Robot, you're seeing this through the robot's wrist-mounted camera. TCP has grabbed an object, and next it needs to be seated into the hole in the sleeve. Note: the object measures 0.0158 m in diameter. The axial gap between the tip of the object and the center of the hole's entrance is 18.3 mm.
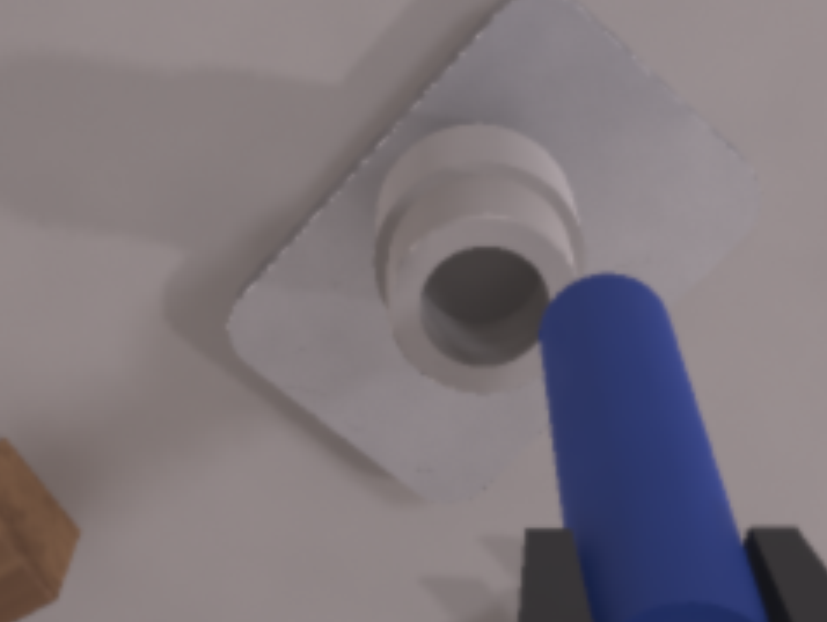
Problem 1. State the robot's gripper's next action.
Move the object 14.1 mm left and 1.5 mm to the far side. Then slide it straight in.

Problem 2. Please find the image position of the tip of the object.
[605, 334]

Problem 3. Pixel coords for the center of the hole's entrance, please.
[484, 307]

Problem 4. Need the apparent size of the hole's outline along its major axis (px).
131 px

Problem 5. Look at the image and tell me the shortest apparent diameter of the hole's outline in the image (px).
120 px

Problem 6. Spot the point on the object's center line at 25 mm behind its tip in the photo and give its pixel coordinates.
[626, 429]

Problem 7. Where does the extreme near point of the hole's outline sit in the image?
[472, 247]

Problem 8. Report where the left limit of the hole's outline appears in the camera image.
[420, 320]

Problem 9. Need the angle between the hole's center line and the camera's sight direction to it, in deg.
23°

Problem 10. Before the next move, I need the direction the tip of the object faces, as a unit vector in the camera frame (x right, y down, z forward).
[-0.01, -0.45, 0.89]

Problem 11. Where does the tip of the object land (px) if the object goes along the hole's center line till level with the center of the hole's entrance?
[589, 276]

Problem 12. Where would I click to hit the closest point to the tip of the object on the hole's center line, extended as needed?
[491, 368]

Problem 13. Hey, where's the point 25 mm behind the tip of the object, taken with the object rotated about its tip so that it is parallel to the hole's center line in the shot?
[631, 432]
